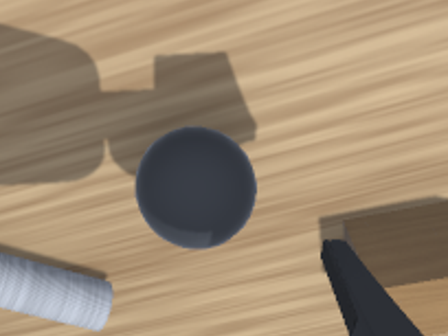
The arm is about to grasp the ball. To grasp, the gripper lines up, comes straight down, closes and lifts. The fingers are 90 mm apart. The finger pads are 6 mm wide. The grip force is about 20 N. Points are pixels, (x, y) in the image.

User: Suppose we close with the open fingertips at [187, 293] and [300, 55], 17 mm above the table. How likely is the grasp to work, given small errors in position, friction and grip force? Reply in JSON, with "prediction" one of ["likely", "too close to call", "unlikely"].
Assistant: {"prediction": "too close to call"}
